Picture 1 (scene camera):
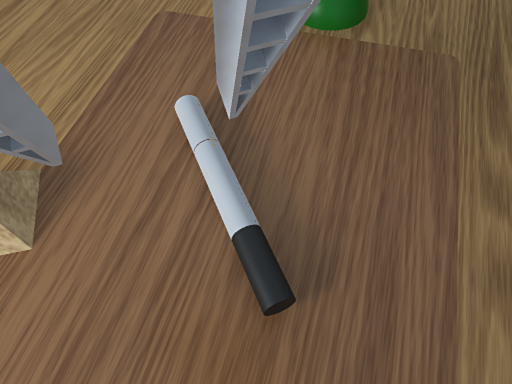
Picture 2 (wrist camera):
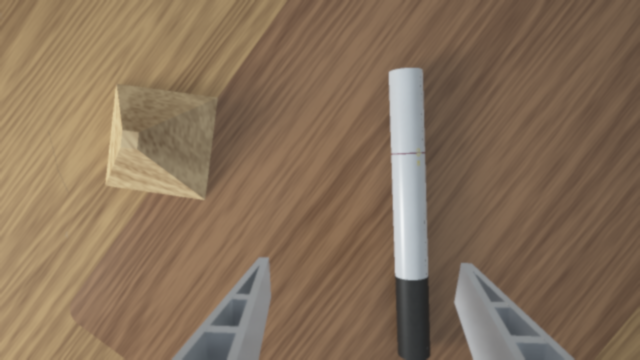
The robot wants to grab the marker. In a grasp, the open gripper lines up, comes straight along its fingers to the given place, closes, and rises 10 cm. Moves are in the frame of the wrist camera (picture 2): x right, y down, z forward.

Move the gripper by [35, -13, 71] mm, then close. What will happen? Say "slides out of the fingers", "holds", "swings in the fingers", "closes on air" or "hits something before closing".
holds
